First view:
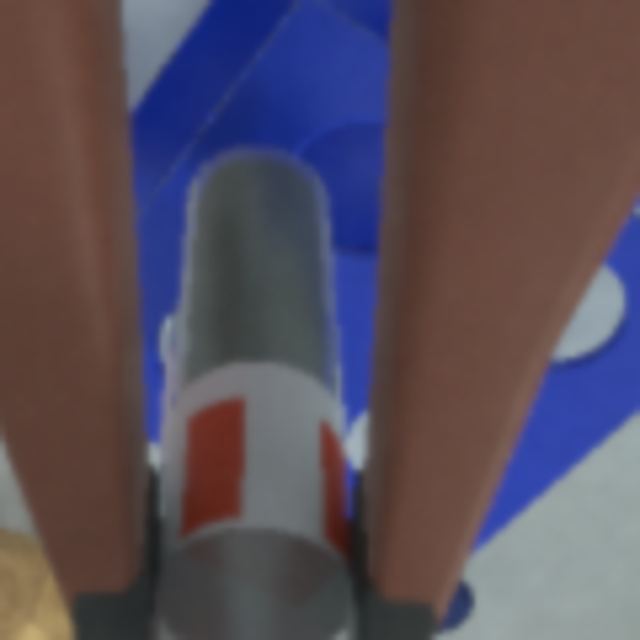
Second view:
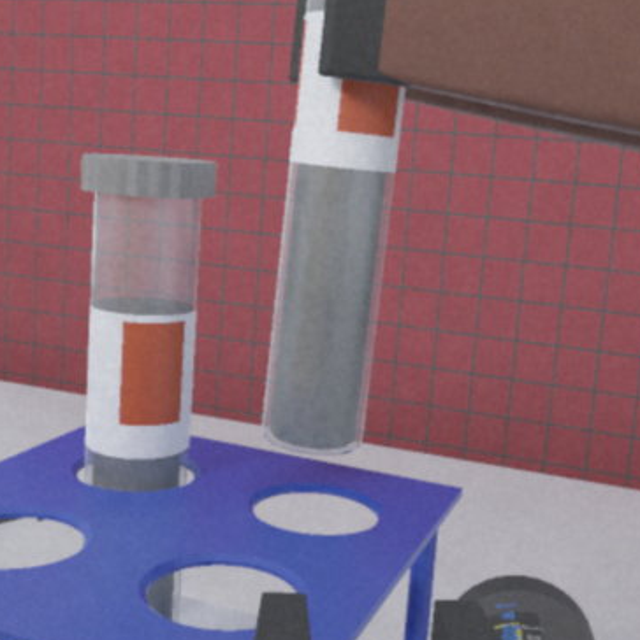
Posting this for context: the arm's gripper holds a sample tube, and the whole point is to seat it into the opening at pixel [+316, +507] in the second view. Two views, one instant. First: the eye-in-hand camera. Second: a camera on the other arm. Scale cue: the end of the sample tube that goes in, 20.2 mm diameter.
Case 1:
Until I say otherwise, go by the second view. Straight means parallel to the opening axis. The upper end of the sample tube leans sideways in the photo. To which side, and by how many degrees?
Right, 2°
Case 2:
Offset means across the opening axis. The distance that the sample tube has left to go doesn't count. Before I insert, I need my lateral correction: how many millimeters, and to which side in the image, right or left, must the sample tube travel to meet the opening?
2 mm, right
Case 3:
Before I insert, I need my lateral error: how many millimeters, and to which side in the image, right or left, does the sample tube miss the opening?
2 mm, left
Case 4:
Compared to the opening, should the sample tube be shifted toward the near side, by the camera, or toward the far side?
Toward the near side, 16 mm.
